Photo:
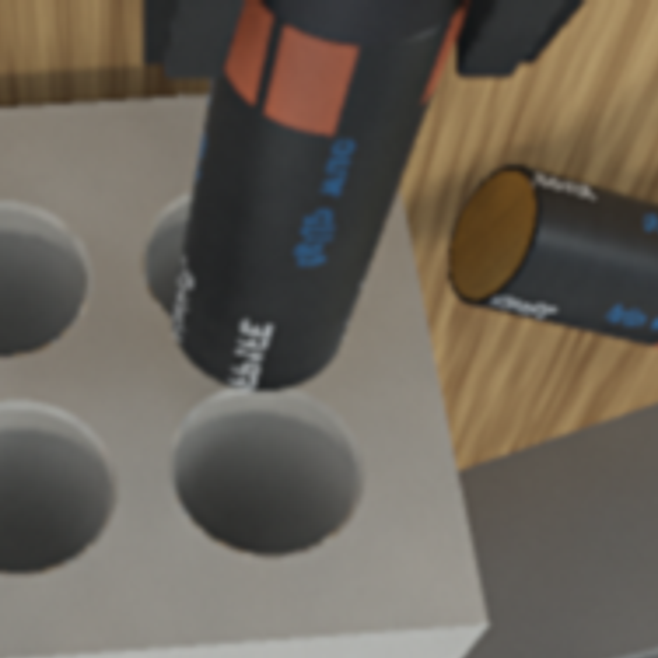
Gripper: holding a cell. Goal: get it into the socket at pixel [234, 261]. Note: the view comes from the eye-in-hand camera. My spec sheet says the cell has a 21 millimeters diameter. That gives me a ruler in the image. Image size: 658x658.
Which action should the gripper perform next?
Move the cell 5 mm left and 17 mm farther from the camera. Then guide it straight in.
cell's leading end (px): (257, 320)
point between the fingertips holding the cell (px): (338, 13)
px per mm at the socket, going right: 7.6
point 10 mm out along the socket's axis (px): (247, 206)
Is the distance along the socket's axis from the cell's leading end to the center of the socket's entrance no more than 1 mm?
no
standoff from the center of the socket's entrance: 11 mm
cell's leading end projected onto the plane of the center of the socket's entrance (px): (240, 378)
